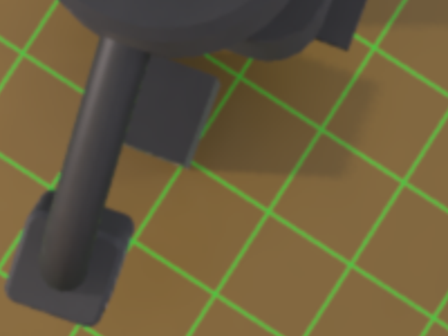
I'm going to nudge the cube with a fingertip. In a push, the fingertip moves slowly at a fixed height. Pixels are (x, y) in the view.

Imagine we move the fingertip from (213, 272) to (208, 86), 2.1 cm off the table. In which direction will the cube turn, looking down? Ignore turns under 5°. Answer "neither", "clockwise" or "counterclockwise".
counterclockwise
